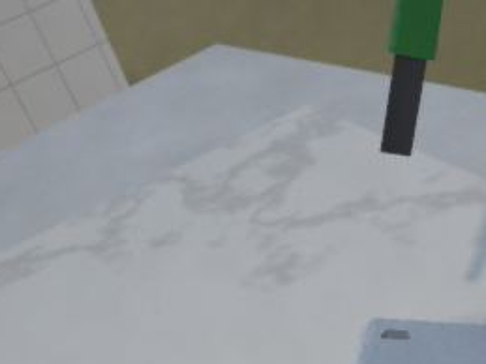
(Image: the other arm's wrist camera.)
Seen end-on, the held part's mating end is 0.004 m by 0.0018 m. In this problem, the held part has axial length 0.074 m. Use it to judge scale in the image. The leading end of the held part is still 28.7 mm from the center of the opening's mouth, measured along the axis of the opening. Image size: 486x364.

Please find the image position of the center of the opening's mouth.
(396, 334)
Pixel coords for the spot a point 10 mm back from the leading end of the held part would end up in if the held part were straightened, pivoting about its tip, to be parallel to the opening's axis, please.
(391, 71)
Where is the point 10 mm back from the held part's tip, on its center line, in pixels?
(407, 67)
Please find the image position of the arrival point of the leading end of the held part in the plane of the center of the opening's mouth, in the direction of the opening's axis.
(401, 335)
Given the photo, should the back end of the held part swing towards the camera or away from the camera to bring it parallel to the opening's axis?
Towards
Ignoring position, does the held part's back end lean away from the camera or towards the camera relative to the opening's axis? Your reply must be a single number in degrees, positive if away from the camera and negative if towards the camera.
17
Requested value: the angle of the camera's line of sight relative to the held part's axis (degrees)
80
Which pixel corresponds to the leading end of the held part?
(394, 153)
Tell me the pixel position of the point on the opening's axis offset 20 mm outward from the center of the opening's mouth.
(390, 214)
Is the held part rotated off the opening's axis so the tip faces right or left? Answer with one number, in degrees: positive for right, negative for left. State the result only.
-12
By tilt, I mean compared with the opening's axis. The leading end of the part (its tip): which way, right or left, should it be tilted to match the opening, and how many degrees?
Right, 12°
